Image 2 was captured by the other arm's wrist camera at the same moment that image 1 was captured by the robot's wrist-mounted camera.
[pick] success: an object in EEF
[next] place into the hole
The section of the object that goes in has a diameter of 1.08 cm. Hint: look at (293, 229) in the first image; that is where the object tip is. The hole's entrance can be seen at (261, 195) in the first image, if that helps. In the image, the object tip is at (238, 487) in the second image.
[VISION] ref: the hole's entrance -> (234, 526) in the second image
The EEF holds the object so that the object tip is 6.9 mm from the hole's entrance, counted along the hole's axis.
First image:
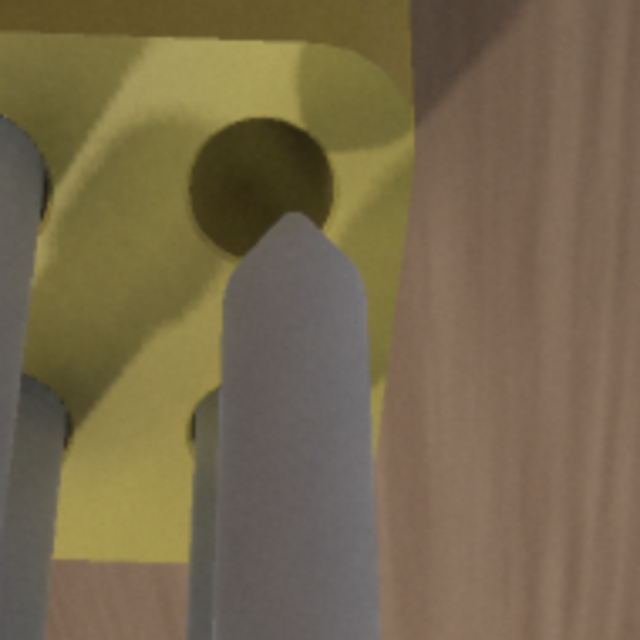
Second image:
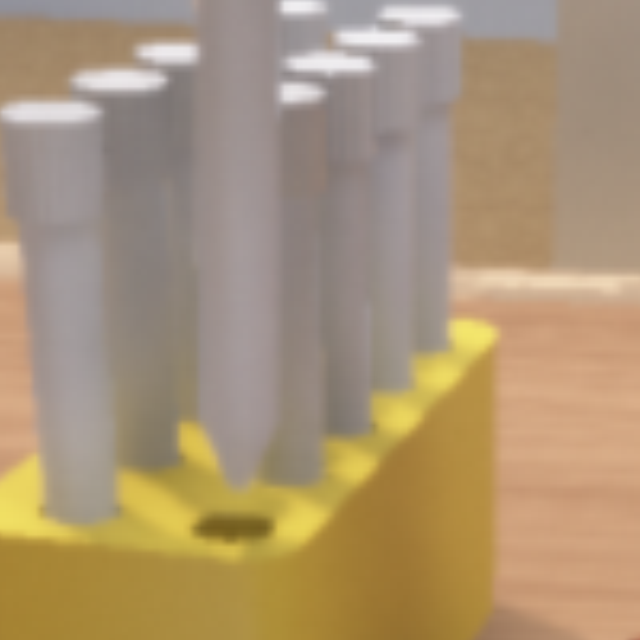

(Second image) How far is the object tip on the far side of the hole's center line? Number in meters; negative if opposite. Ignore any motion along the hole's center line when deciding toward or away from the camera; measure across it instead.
-0.0031
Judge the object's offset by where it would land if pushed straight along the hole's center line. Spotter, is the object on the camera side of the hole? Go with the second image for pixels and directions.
Yes
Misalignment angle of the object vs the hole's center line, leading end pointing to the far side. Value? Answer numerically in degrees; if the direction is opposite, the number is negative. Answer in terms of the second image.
1
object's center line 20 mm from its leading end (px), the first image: (294, 398)
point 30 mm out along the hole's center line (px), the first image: (255, 461)
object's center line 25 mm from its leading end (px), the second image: (238, 311)
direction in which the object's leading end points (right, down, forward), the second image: [-0.07, 0.86, 0.50]
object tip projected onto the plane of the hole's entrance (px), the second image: (240, 533)
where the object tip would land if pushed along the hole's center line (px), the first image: (294, 172)
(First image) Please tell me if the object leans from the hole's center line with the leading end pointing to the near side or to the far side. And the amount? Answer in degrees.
far side, 3 deg
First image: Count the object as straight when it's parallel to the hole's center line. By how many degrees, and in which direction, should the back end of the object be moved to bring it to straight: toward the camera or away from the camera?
3°, away from the camera
